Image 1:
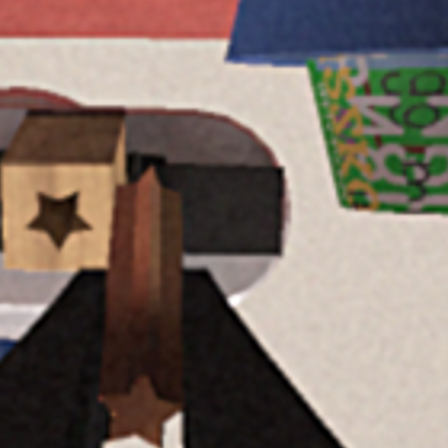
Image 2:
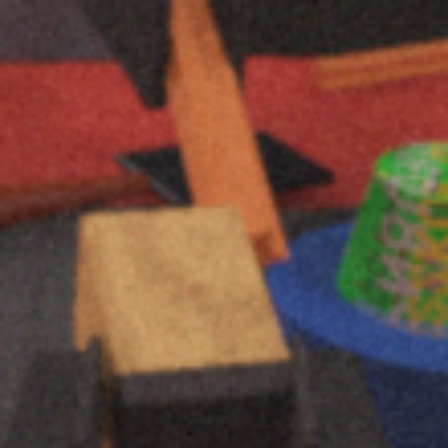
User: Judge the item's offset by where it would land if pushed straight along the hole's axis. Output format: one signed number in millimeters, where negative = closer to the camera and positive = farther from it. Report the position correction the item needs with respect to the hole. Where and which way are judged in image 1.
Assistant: 8.3
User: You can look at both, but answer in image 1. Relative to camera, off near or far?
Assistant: Near
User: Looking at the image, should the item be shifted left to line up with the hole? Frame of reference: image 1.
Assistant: Yes
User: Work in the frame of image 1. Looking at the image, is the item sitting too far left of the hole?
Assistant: No
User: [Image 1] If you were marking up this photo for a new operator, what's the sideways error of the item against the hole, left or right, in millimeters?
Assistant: Right, 10.2 mm
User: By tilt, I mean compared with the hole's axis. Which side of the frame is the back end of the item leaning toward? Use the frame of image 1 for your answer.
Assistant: Right
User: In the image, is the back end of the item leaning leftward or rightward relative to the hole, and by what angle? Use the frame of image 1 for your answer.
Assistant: Rightward, 2°
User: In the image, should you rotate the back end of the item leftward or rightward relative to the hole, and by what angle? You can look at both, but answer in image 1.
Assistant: Leftward, 2°
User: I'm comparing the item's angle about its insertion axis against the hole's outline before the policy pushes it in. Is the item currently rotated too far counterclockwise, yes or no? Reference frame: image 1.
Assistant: Yes.
